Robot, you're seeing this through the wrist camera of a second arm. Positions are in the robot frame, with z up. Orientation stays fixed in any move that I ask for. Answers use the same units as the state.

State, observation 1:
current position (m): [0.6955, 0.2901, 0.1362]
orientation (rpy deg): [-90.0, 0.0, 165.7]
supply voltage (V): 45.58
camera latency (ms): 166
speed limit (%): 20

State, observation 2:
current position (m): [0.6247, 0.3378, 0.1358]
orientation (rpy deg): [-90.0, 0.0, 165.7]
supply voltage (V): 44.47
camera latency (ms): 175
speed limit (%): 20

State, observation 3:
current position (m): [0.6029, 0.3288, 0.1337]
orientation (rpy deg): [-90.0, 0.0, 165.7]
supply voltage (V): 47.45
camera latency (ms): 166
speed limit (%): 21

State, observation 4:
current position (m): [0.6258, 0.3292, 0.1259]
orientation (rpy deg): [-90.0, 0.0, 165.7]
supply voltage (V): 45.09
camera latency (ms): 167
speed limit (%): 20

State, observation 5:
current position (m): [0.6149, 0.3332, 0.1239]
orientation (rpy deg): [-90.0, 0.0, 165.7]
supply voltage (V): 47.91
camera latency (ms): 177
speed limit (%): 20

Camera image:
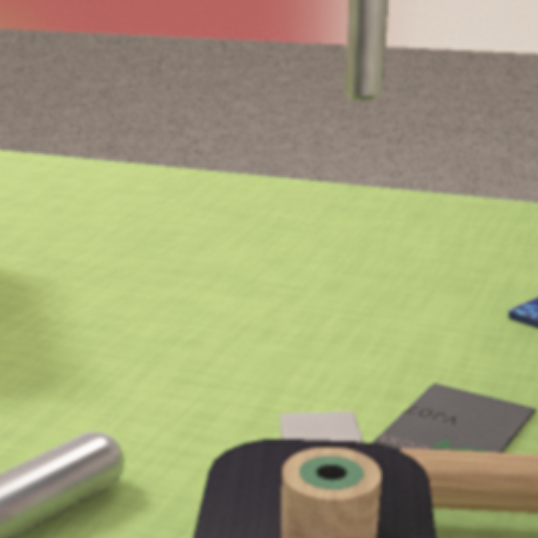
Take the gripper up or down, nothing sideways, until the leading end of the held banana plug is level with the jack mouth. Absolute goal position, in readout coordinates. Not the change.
[0.6149, 0.3332, 0.0760]
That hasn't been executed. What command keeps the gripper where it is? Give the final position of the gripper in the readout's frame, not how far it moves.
[0.6149, 0.3332, 0.1239]
